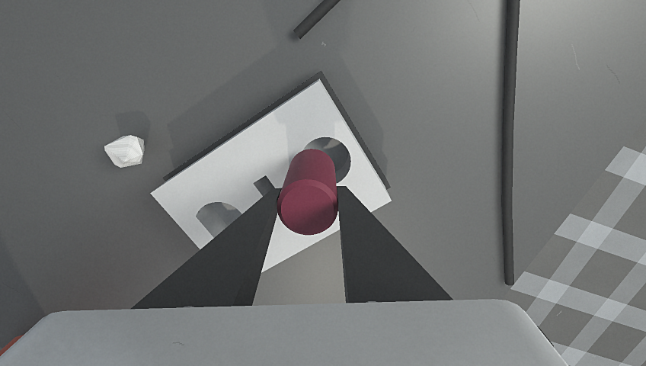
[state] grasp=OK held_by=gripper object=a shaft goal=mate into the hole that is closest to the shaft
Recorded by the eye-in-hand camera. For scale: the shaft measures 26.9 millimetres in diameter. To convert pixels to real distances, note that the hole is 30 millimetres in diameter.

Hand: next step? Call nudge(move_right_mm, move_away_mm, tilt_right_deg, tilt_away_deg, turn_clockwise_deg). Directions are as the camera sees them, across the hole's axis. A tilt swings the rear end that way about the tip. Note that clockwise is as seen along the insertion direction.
nudge(7.5, -5.3, 0, 0, 0)
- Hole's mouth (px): (325, 162)
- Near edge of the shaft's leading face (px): (313, 151)
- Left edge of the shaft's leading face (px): (292, 168)
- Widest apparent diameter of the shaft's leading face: 39 px
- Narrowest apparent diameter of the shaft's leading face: 36 px
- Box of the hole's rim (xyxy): [300, 137, 350, 185]
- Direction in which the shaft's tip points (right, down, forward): [0.01, -0.35, 0.94]
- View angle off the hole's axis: 17°
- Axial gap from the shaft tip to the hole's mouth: 0 mm
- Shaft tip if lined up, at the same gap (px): (325, 162)
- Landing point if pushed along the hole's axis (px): (312, 169)
